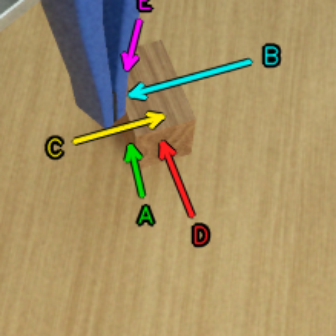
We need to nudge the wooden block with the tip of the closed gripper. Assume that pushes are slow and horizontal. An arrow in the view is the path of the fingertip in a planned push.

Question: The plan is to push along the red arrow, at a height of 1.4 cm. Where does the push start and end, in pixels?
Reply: From (191, 215) to (163, 143)

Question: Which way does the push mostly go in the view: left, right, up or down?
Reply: up

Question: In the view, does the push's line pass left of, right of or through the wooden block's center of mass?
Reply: Through it

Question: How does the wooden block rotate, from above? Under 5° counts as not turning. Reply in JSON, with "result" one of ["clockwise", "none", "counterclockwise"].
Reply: {"result": "none"}
